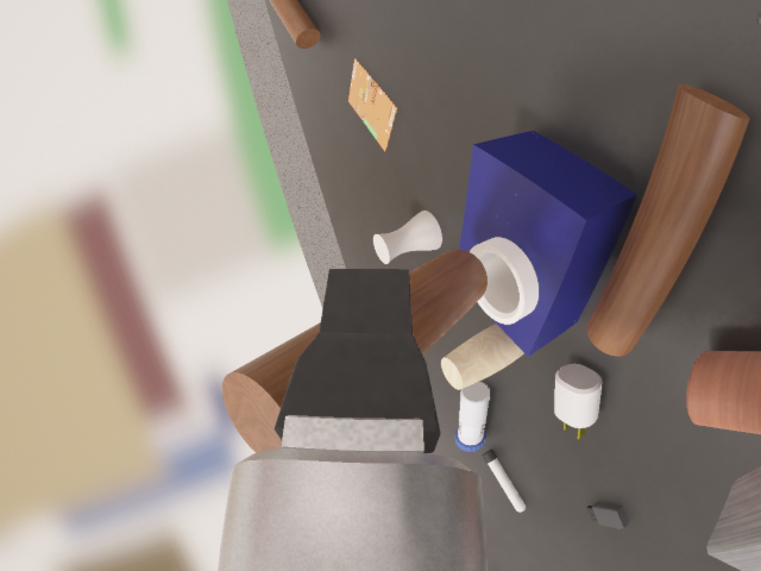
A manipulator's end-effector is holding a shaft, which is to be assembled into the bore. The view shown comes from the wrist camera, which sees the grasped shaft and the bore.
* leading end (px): x=459, y=277
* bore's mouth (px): x=493, y=284
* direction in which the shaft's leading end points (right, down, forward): [0.55, -0.30, 0.78]
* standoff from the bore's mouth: 15 mm
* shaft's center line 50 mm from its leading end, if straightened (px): x=363, y=322
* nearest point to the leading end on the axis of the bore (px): x=470, y=296
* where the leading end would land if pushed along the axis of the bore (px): x=483, y=266

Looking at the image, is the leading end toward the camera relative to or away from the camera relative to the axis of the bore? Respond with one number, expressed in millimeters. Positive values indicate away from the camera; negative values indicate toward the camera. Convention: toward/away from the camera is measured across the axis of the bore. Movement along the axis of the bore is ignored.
+1

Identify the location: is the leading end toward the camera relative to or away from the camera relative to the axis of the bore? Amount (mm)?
away, 1 mm

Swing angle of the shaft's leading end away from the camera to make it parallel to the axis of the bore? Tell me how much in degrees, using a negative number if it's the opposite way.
-31

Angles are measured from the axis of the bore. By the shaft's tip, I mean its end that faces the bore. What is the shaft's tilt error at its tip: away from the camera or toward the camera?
The tip is off by 31° away from the camera.

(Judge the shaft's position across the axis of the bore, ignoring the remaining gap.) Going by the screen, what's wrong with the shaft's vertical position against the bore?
It's high

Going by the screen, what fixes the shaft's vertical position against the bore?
Bring it lower
